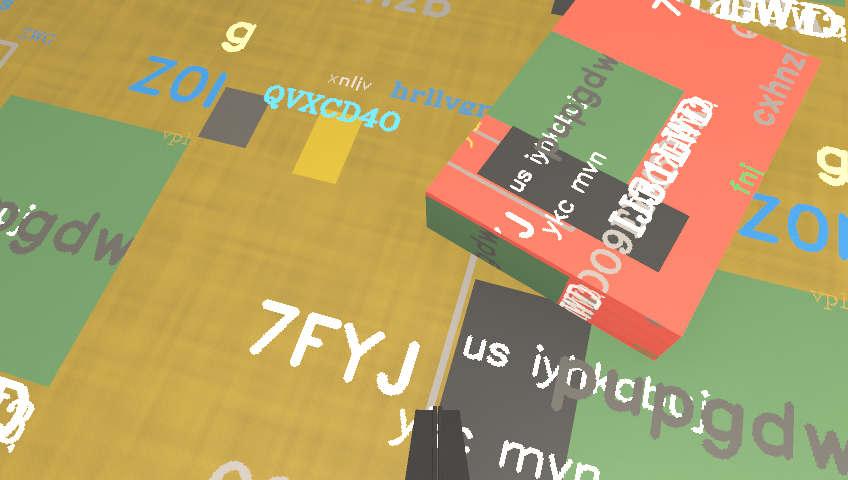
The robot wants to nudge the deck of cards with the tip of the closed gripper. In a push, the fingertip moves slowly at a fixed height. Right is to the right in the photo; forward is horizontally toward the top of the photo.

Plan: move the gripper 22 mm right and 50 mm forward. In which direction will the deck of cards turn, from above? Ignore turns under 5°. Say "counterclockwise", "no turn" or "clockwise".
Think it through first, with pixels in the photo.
The push goes from [437, 427] to [531, 208].
In the photo, it goes mostly up.
The center of mass is at [624, 143].
The push's line passes left of the center of mass.
Pushing up, left of the center of mass, turns it clockwise.
Answer: clockwise
